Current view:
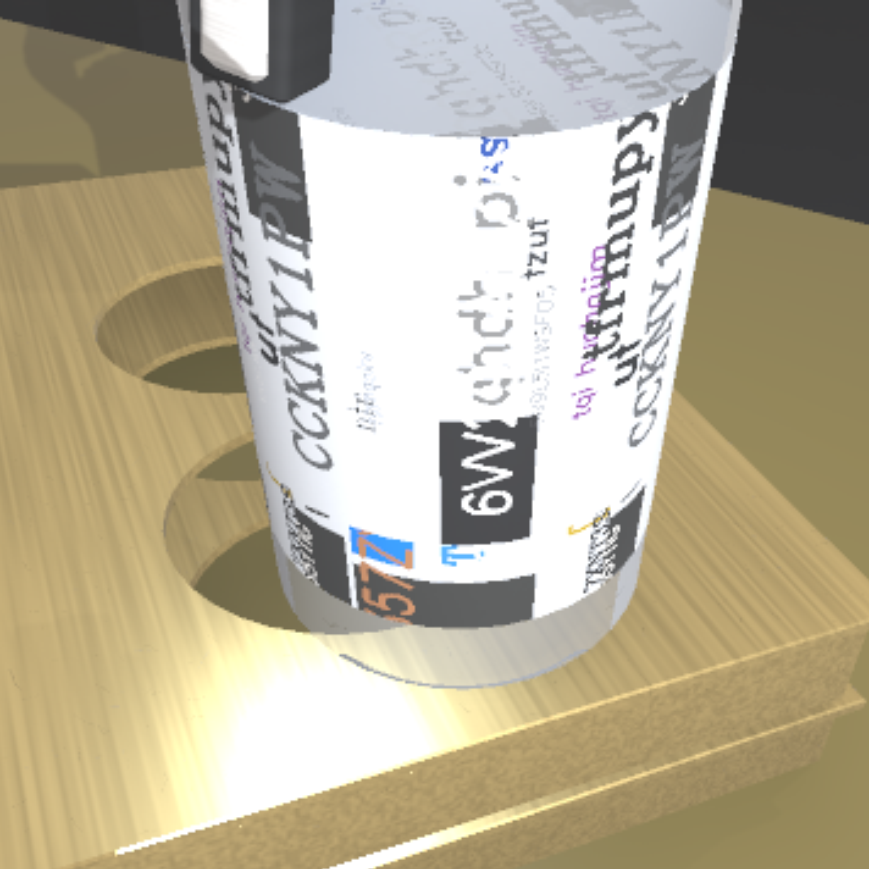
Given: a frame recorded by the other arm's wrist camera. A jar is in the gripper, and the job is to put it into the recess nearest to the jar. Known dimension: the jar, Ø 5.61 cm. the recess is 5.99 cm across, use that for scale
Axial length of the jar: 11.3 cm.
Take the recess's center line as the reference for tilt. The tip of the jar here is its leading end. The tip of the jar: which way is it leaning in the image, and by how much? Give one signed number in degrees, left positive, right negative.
-1.5°
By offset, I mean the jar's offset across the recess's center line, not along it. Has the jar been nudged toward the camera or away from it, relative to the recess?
Toward it
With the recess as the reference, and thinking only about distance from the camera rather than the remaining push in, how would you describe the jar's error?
Closer to the camera than the target
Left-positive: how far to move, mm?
18.3 mm
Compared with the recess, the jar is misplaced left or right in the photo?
Right
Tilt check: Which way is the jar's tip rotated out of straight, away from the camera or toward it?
The tip is rotated 6.5° away from the camera.
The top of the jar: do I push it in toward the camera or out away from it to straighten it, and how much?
Out away from the camera, 6.5 degrees
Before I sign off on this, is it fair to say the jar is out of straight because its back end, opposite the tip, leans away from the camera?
No
